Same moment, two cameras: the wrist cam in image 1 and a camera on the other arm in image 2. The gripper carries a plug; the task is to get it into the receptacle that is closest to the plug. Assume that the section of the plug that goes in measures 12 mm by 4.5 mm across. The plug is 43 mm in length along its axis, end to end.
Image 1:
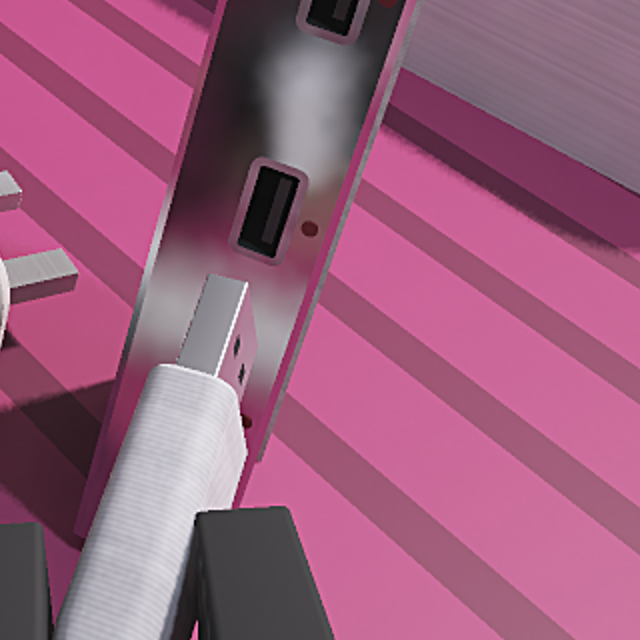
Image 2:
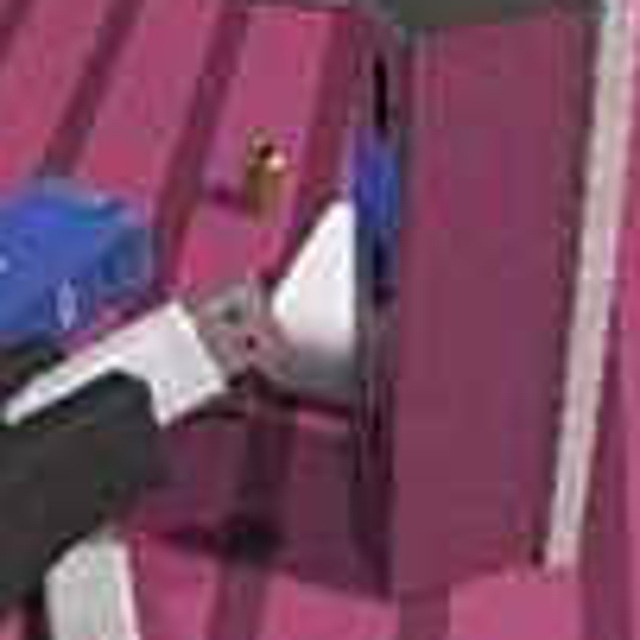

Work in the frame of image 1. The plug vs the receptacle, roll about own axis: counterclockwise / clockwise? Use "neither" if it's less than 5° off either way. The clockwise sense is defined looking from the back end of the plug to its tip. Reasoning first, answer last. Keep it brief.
Across its tip, its midline runs from (214, 304) to (254, 314)
Matched to the receptacle, that would run from (214, 301) to (253, 317)
So it's rolled about 15° counterclockwise
So: counterclockwise
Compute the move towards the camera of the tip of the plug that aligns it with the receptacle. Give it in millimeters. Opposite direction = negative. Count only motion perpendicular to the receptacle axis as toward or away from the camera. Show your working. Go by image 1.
Image 1: tip at (233, 309), receptacle at (267, 212)
Image 2: tip at (270, 306), receptacle at (378, 276)
Let g be the gap along the axis, d the offset away from image 1's camera, and s the offset to the right in image 1
s ≈ 0.1 mm
In image 1 it looks 11.0 mm out along the axis: 0.58 g + 0.81 d = 11.0
In image 2 it looks 17.2 mm out along the axis: 0.95 g + 0.21 d - 0.25 s = 17.2
Solving: g = 18.0 mm, d = 0.7 mm
So: 0.7
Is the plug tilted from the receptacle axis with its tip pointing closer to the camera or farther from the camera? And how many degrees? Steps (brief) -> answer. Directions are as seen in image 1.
If it were straight, the plug would be seen about 40° from end-on
It's seen about 60° from end-on
Its back end leans 60 - 40 = 20° farther from the camera, so its tip points closer to the camera
So: closer, 20°
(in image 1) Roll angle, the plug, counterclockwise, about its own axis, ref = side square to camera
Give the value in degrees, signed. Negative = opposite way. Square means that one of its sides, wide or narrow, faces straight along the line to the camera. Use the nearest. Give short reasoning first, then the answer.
Across its tip, its midline runs from (214, 304) to (254, 314)
Square to the camera, that would run from (214, 301) to (253, 317)
So it's rolled about 16° counterclockwise
So: 16
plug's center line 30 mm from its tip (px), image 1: (141, 583)
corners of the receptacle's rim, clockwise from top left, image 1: (261, 164), (300, 178), (274, 259), (236, 244)
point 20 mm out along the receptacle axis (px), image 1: (231, 316)
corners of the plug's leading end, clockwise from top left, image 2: (250, 270), (257, 280), (290, 343), (283, 331)
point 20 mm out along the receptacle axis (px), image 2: (258, 305)
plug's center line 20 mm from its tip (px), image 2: (156, 370)
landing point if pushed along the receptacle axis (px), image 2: (378, 280)
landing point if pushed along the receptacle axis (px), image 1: (266, 216)
